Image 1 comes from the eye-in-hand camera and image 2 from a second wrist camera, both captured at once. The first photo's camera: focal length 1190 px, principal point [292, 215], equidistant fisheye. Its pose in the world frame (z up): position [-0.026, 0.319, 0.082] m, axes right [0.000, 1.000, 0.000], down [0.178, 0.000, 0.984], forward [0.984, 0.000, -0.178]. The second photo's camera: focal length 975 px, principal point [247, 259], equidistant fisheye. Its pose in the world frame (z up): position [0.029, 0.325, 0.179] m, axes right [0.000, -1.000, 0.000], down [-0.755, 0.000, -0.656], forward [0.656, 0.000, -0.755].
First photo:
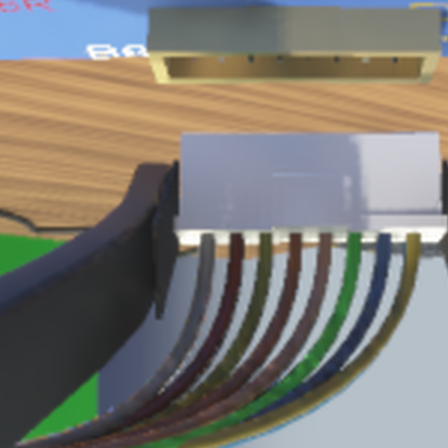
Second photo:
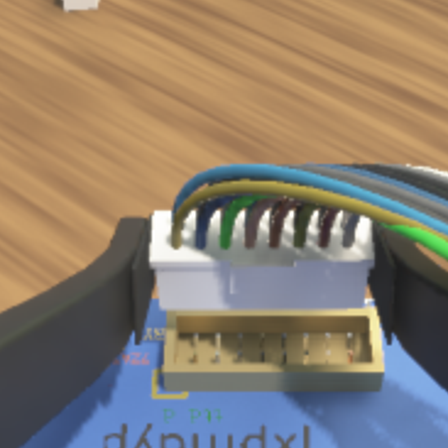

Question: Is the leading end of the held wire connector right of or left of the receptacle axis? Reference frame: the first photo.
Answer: right

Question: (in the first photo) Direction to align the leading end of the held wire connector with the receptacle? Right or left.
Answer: left

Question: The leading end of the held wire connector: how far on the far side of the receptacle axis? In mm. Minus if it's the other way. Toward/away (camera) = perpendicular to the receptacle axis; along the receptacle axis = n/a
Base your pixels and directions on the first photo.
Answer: +5

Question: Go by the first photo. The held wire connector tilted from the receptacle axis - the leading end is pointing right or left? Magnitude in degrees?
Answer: 0°
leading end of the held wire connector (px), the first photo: [309, 141]
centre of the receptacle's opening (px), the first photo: [293, 67]
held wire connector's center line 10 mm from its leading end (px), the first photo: [310, 208]
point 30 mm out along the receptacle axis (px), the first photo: [294, 275]
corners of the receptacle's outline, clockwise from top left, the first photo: [161, 56], [426, 56], [418, 79], [169, 79]
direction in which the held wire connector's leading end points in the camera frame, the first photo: [-0.01, -0.98, 0.18]
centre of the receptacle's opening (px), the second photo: [273, 339]
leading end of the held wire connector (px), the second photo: [261, 287]
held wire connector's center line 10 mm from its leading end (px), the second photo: [261, 251]
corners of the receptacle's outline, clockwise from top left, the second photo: [176, 315], [368, 315], [373, 363], [173, 363]
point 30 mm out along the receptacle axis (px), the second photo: [277, 231]
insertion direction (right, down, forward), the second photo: [0.00, 0.66, 0.75]
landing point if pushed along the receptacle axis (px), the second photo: [261, 319]
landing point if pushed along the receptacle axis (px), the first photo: [309, 77]

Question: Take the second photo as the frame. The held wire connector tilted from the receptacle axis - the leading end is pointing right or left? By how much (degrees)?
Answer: 0°
